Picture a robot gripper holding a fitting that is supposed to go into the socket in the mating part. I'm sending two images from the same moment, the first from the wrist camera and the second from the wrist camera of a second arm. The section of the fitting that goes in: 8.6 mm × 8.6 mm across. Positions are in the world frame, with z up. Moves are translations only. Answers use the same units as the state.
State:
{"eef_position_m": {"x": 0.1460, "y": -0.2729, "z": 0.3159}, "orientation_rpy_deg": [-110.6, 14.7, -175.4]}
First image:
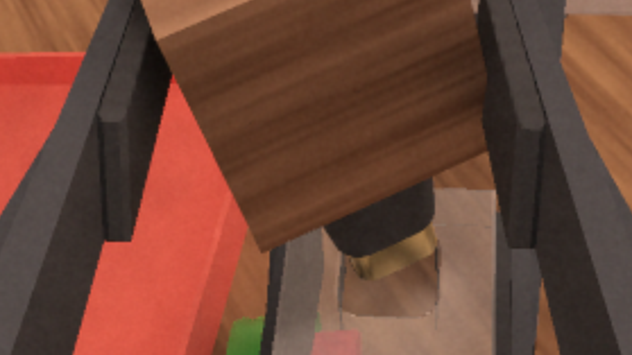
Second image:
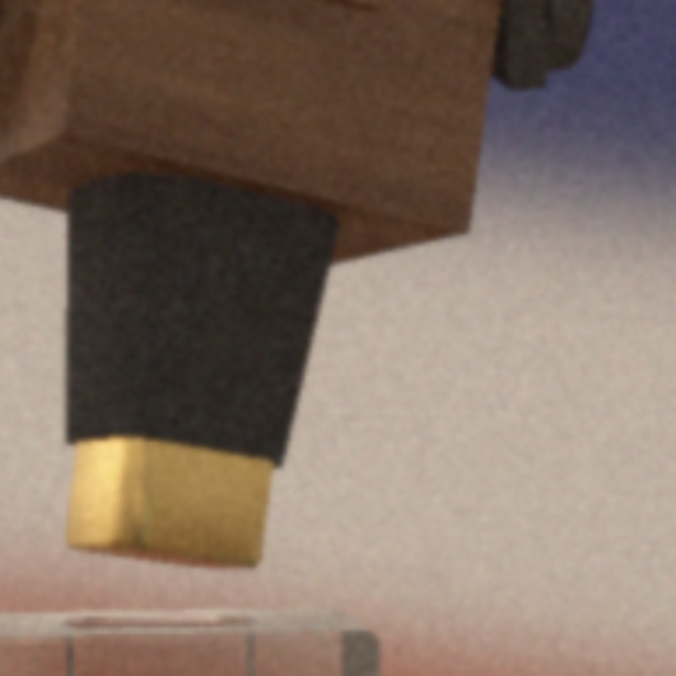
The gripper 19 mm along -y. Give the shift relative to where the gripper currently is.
{"x": 0.0000, "y": -0.0190, "z": 0.0000}
